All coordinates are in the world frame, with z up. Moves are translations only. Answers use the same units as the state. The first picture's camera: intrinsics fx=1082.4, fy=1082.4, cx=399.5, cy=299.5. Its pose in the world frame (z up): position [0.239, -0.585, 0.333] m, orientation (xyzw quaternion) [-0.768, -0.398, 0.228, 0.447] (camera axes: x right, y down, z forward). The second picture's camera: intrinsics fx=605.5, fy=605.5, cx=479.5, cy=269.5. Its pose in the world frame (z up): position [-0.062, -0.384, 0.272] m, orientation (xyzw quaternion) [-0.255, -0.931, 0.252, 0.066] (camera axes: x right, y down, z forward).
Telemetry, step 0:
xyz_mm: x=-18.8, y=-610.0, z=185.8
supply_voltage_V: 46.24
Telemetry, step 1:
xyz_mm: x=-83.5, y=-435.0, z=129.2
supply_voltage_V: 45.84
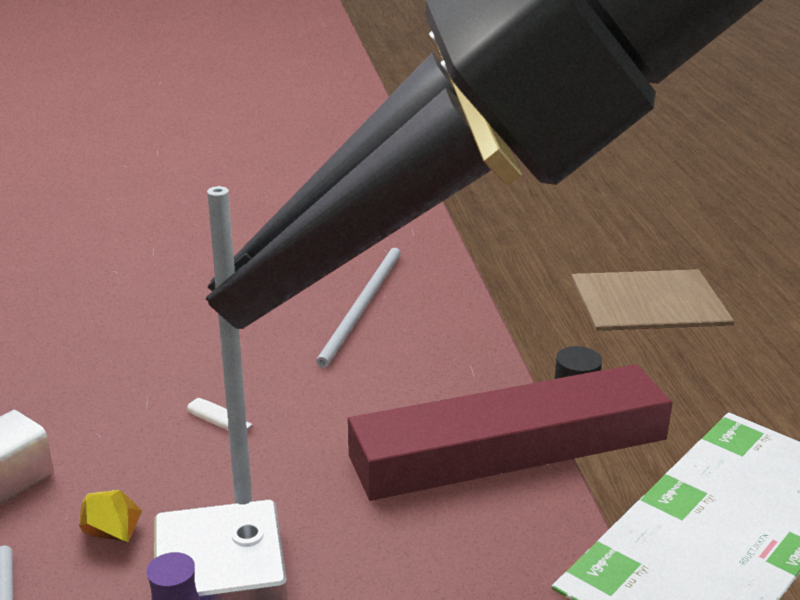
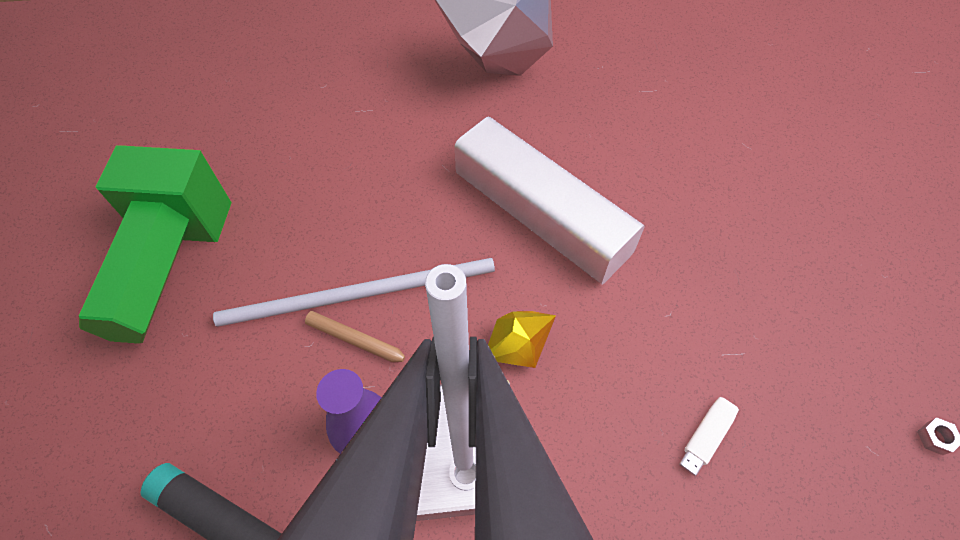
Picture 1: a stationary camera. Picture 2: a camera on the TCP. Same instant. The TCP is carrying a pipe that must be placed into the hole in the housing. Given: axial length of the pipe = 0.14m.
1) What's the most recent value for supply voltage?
45.84 V

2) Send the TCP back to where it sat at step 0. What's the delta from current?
x=64.7, y=-175.0, z=56.6
